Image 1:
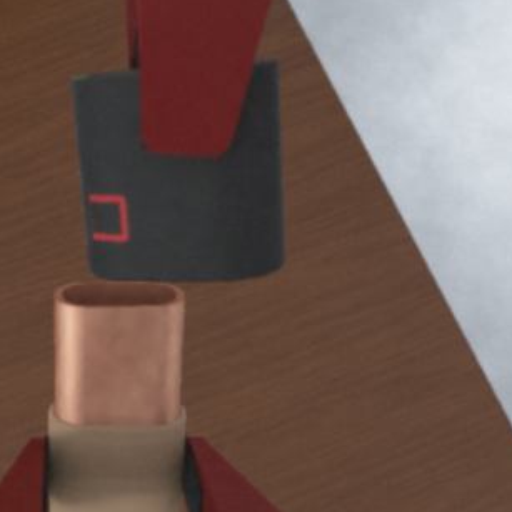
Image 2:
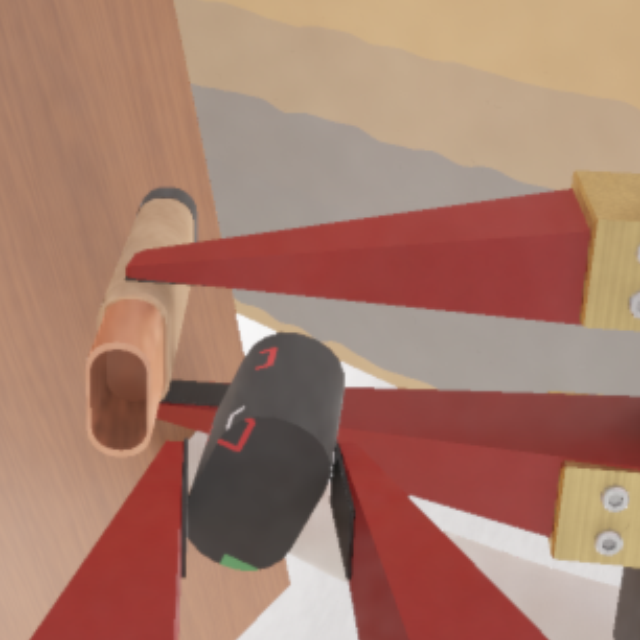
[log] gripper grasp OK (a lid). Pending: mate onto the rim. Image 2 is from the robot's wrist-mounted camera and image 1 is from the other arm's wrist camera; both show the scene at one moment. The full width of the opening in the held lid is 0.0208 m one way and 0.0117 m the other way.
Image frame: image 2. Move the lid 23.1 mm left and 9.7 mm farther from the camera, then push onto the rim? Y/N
No. Swing the lid's rear end 6° right and 6° closer to the camera, pivoting on its leading end. Twist it 23° counterclockwise, as seen from its rear end. Then make that move, and push it straight on.
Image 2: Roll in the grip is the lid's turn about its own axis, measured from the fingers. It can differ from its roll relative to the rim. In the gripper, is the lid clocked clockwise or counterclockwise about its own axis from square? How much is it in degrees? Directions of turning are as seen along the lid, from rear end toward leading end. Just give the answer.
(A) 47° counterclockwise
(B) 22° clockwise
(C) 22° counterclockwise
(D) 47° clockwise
B
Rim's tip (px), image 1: (119, 294)
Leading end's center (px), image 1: (185, 266)
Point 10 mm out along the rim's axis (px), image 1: (120, 229)
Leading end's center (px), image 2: (278, 404)
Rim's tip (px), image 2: (118, 400)
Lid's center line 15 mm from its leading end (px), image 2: (263, 461)
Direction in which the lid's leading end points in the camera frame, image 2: [0.18, -0.44, 0.88]
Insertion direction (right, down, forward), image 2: [0.07, -0.36, 0.93]
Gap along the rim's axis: 13.1 mm
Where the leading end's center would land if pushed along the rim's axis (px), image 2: (278, 367)
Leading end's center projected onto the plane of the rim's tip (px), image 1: (180, 364)
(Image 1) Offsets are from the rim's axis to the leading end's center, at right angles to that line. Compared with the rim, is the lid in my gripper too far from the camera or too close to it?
It's too close to the camera.
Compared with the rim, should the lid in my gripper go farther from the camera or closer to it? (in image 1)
It should go farther from the camera.
